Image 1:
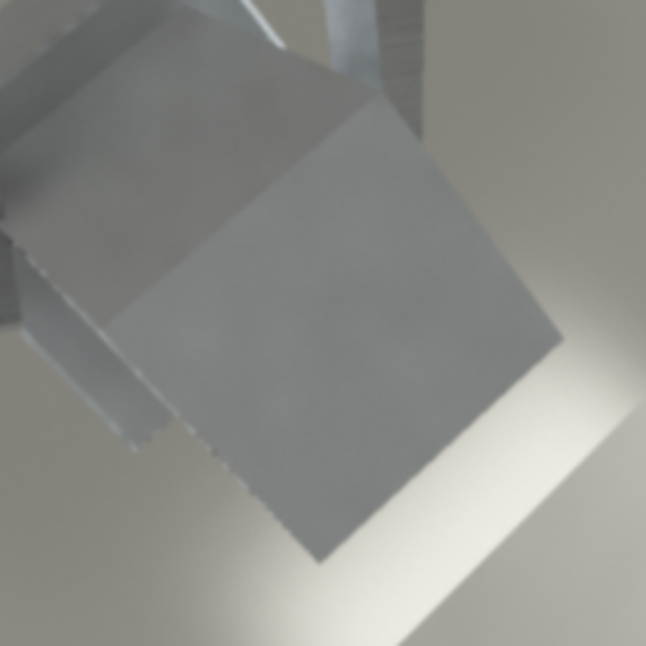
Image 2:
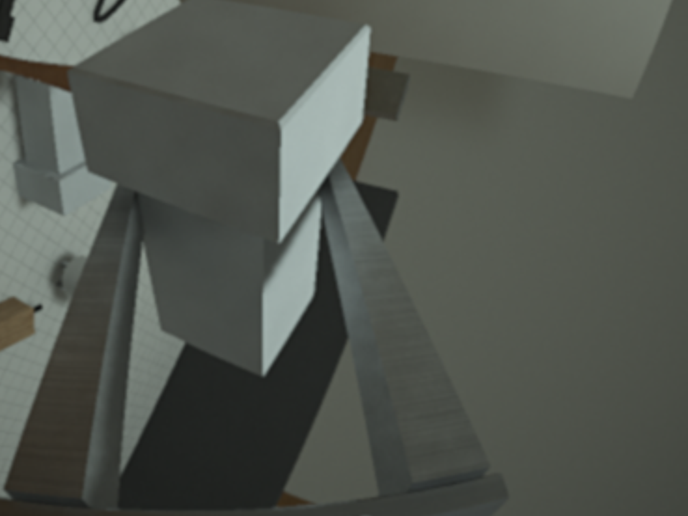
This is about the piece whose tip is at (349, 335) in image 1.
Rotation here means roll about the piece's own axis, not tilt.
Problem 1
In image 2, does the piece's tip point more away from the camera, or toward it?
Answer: away
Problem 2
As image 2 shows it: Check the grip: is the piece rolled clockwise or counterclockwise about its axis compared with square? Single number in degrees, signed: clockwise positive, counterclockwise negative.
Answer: 31
